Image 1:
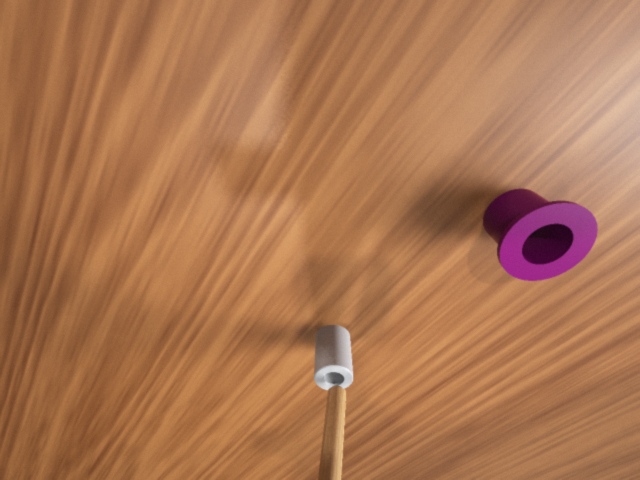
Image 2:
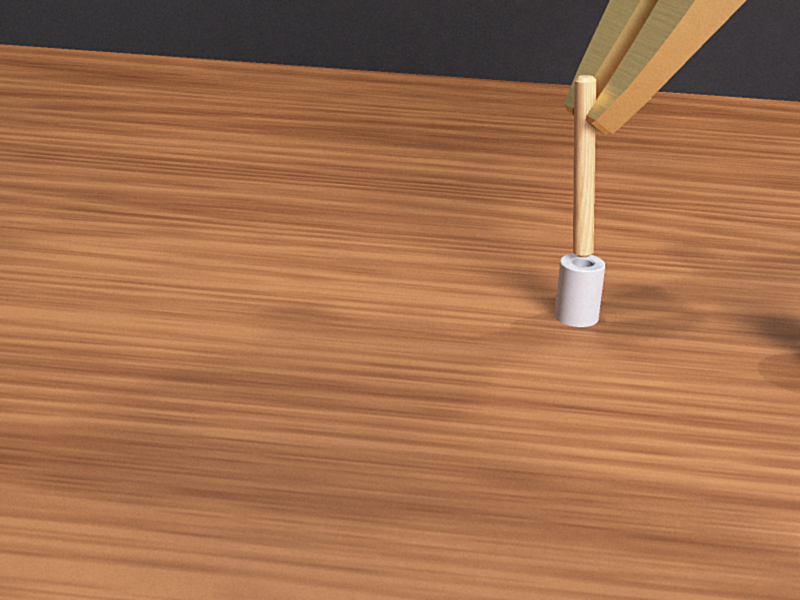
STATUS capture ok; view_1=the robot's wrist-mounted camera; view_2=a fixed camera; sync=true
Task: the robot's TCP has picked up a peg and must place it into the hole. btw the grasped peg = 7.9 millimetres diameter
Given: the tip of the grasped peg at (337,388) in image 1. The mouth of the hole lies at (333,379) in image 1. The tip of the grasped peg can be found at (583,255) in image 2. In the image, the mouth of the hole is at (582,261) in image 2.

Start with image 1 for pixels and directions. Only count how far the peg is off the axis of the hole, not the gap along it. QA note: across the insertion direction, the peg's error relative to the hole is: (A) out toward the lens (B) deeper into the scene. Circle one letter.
B
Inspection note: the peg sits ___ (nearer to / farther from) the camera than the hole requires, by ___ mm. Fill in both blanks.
Farther from, 1.6 mm
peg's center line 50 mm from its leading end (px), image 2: (584,128)
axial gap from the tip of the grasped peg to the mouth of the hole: 3.7 mm
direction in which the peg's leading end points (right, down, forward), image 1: [0.13, -0.53, 0.84]
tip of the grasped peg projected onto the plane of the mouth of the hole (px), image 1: (337,381)
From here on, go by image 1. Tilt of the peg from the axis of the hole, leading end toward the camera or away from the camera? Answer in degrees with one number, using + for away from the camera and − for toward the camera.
-2
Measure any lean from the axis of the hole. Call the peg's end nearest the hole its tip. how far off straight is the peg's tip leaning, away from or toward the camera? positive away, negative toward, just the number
-2°
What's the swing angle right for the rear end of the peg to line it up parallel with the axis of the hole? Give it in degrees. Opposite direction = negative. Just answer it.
6
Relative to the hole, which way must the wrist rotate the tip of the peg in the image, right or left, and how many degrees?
Left, 6 degrees
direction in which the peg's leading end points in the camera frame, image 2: [0.04, 0.93, 0.36]
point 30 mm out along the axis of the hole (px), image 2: (591,189)
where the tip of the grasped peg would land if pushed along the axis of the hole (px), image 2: (582,264)
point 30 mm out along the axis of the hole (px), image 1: (334,453)
